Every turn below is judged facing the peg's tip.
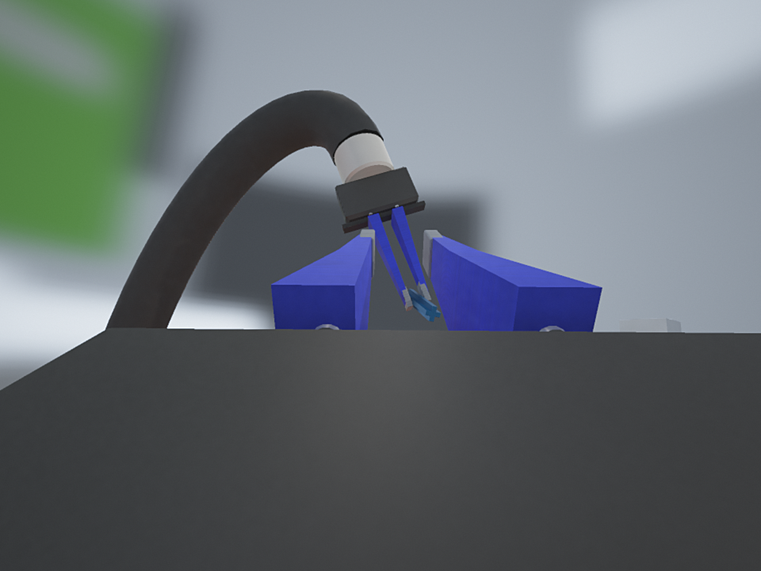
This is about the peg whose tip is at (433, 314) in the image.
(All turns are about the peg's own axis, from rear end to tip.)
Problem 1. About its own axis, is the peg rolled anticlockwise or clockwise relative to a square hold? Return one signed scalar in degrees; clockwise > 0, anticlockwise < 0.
29
